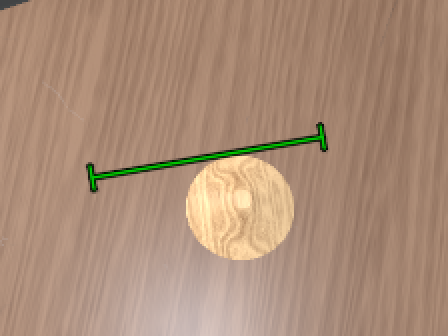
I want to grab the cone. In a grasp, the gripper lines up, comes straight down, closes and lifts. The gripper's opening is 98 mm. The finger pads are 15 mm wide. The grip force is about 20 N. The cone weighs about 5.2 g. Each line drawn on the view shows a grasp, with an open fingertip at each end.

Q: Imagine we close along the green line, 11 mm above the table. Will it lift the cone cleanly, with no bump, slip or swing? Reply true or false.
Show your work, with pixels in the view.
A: Open fingertips: [92, 177] and [322, 137]
Way in: clear.
Between the pads: nothing. They close 5 mm short of it.
Answer: false
